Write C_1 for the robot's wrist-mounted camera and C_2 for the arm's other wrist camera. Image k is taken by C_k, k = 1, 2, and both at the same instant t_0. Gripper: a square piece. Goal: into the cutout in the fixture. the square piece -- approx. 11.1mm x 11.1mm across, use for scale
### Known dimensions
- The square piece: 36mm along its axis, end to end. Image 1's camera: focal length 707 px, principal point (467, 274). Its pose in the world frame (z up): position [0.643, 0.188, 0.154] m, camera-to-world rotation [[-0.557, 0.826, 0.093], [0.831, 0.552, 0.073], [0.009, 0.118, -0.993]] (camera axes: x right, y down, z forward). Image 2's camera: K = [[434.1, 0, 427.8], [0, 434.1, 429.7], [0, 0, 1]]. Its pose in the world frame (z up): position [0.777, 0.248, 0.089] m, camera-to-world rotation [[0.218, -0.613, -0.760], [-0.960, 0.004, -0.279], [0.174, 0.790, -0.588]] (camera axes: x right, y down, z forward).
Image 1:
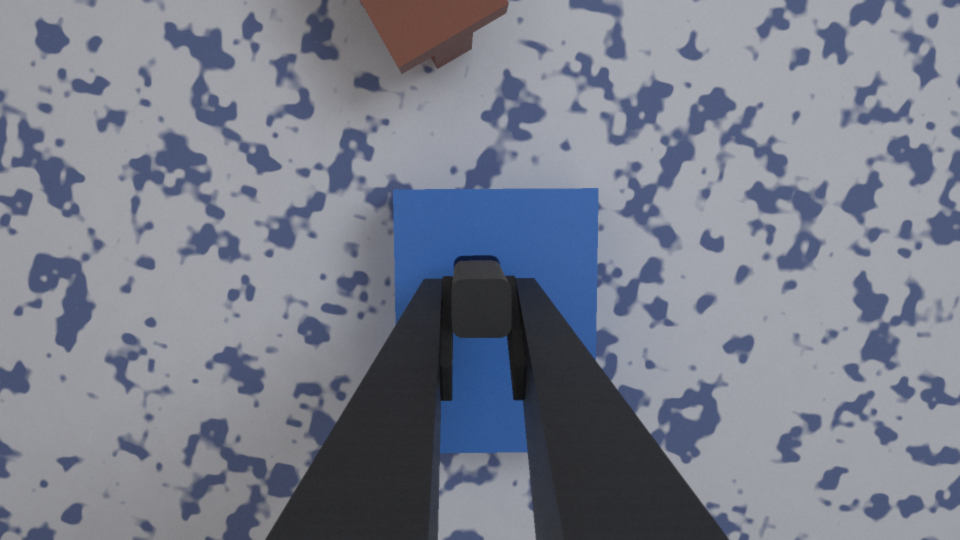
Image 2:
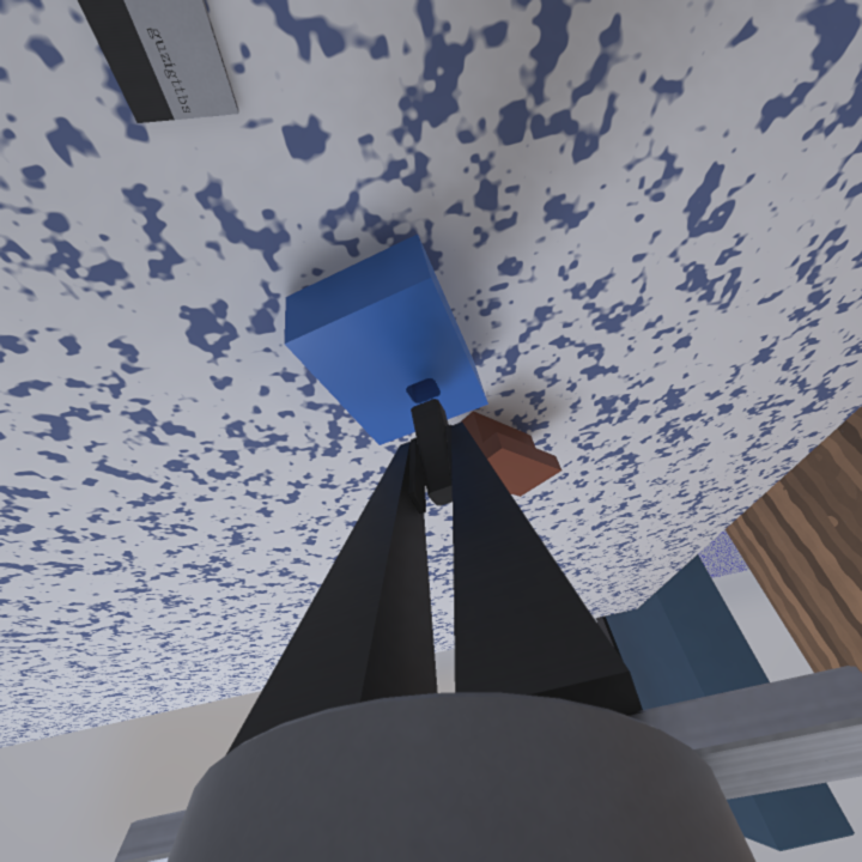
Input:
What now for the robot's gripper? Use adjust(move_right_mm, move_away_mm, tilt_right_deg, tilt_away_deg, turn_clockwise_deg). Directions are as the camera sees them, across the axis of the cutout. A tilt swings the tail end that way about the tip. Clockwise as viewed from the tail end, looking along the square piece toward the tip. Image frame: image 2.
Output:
adjust(0.0, 0.0, 0, 0, 0)
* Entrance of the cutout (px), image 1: (476, 278)
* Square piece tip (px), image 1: (477, 284)
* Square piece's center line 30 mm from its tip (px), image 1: (480, 304)
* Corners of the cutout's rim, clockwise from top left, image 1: (453, 255), (499, 255), (499, 301), (453, 301)
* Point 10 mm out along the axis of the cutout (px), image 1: (477, 284)
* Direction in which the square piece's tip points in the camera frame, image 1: [-0.01, -0.12, 0.99]
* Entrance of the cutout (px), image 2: (423, 391)
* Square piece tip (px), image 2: (428, 411)
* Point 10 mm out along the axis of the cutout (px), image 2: (428, 411)
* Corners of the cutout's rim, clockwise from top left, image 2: (404, 388), (432, 376), (442, 394), (415, 404)
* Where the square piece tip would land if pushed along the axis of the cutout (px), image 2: (423, 391)
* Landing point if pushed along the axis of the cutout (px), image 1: (476, 278)
